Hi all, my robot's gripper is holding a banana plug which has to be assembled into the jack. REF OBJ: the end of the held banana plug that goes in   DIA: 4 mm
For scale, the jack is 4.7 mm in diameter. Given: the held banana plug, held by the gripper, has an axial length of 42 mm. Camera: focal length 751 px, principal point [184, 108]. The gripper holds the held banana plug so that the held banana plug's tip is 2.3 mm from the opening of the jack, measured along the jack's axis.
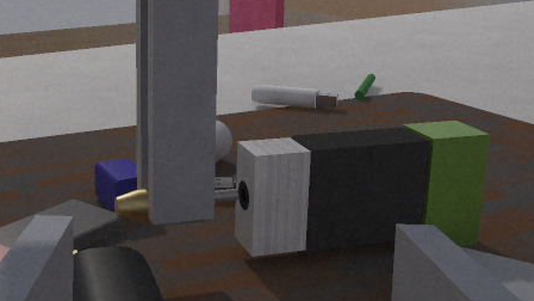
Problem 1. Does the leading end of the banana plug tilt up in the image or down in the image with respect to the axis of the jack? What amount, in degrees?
1° up
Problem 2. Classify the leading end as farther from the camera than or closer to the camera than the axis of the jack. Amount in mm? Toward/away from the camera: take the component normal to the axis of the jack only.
0.5 mm closer
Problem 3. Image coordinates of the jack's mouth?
[243, 195]
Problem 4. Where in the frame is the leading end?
[237, 194]
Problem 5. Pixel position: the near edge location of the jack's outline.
[246, 195]
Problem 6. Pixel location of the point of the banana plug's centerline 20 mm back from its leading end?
[181, 200]
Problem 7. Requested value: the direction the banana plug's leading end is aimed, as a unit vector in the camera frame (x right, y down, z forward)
[0.95, -0.06, 0.31]
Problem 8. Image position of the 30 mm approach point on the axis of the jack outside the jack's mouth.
[158, 204]
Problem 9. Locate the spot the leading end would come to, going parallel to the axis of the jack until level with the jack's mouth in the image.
[244, 193]
